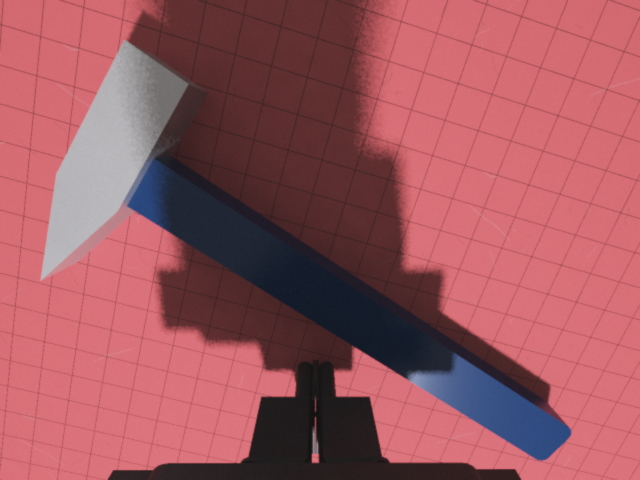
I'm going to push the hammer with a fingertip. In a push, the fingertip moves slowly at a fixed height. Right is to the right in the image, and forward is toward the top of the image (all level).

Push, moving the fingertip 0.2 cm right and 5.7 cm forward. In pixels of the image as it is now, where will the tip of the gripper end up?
[319, 254]

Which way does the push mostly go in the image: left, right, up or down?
up

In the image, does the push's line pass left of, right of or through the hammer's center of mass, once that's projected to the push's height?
Right of it

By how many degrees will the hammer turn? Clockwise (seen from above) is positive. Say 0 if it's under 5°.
-23
